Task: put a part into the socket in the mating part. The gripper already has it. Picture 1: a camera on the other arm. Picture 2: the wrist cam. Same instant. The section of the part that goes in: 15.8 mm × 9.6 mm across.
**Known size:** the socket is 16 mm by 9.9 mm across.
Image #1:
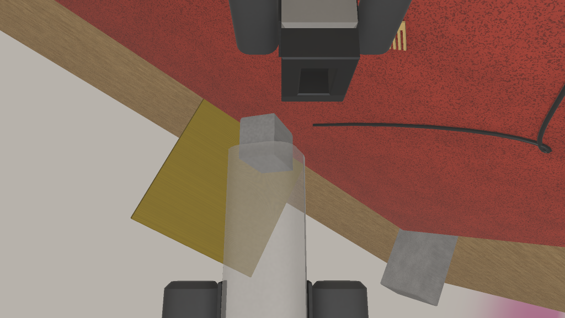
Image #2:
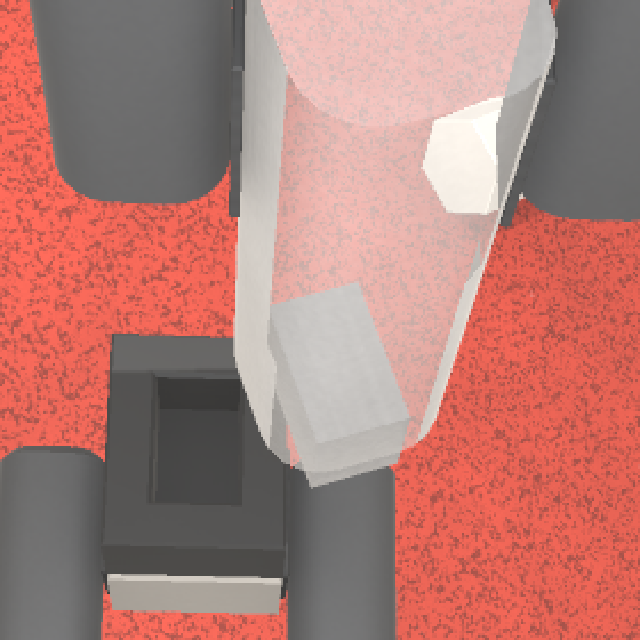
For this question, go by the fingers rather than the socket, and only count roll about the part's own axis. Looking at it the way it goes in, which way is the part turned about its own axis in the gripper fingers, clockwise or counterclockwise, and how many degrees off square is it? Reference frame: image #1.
18.9° counterclockwise
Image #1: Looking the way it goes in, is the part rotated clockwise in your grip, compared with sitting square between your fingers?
No
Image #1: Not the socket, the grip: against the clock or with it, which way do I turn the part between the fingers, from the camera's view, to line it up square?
with
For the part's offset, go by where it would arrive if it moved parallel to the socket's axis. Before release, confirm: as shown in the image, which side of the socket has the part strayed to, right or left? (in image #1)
Left
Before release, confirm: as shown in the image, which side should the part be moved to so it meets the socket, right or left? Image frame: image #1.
Right
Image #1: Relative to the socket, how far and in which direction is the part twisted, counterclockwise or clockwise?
It's twisted 18.9° counterclockwise.
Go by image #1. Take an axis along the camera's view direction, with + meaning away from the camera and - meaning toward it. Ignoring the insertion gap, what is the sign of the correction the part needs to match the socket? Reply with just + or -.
+
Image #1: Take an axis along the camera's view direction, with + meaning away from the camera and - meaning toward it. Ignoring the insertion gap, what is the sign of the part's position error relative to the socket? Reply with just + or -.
-
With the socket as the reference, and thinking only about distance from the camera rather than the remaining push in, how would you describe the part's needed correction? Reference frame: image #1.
Further from the camera
